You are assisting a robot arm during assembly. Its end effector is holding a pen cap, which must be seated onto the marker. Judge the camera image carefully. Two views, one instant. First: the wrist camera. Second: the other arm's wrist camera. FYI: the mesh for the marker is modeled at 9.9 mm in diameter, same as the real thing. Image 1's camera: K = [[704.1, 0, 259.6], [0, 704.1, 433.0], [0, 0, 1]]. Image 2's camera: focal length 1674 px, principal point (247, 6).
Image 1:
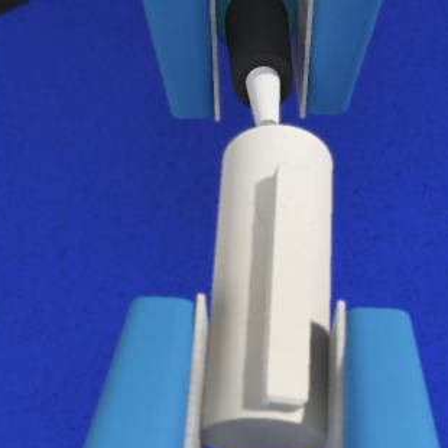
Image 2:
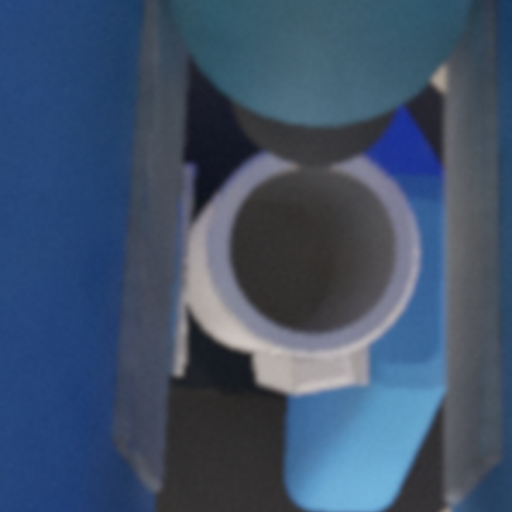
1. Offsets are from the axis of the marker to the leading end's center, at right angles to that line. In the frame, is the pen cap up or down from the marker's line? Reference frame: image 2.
It's down from the line in the frame.
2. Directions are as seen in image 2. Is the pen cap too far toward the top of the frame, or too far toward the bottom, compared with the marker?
Too far toward the bottom
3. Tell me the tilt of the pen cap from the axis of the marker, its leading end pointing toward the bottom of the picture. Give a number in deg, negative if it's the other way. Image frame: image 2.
8.7
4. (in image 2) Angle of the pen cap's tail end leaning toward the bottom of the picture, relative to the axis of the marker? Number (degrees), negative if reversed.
-8.7
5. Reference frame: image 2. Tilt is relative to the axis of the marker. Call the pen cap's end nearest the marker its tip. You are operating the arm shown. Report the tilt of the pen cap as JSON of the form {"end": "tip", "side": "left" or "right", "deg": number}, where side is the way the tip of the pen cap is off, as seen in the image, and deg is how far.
{"end": "tip", "side": "right", "deg": 6.0}
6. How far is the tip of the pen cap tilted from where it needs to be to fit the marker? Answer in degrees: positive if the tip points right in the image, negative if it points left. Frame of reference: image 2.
+6.0°
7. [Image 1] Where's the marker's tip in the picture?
(267, 128)
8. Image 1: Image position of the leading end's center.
(277, 164)
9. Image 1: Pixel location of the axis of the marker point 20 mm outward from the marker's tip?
(279, 235)
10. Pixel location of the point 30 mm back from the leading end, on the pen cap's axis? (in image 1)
(266, 382)
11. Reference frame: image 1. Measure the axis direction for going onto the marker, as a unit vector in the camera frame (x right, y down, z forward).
[-0.07, -0.88, 0.47]
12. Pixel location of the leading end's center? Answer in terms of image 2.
(312, 248)
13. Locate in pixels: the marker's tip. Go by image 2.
(313, 134)
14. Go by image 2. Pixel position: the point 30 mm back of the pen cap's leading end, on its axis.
(269, 266)
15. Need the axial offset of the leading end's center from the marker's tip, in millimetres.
12 mm
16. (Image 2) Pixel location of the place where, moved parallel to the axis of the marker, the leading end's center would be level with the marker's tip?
(315, 205)
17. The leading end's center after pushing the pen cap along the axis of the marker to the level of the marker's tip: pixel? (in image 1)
(270, 101)
